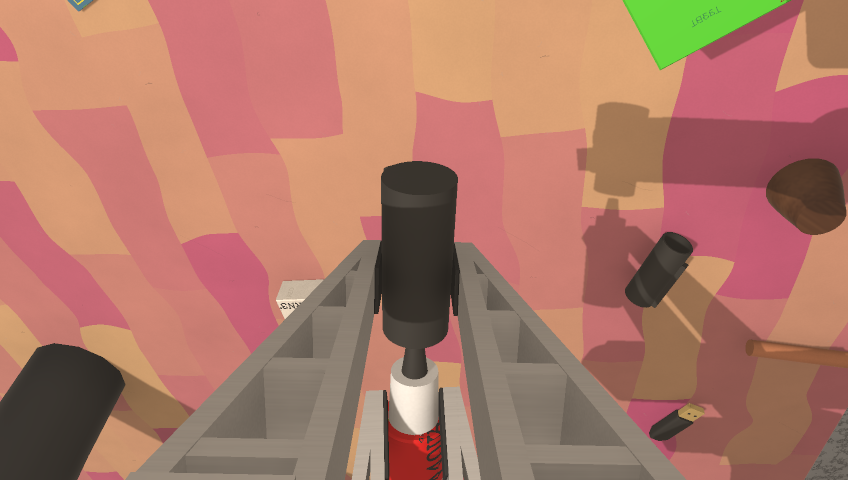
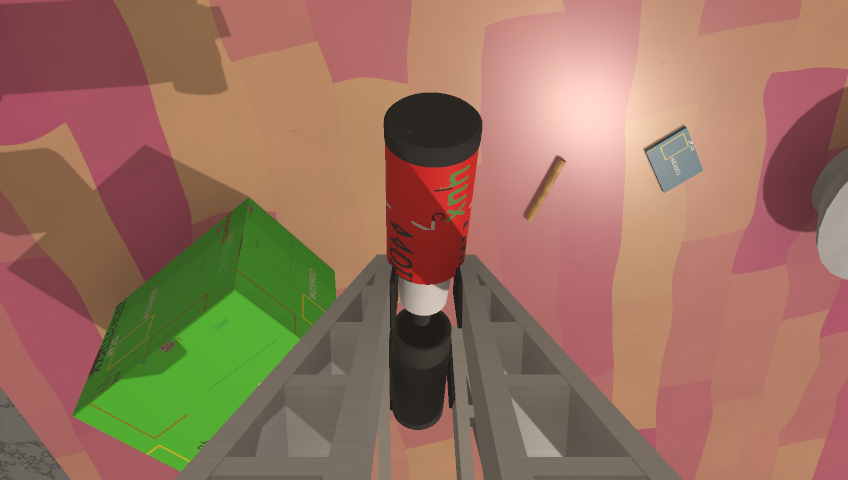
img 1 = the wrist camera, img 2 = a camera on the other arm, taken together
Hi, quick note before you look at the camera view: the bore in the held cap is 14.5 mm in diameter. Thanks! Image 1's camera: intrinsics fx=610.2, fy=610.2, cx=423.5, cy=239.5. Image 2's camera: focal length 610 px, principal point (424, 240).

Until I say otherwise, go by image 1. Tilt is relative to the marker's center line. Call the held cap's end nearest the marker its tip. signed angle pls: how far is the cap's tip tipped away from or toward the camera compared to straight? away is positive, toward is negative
+3°

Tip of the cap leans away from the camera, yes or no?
Yes

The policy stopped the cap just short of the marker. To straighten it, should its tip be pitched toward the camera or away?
Its tip should be pitched toward the camera.
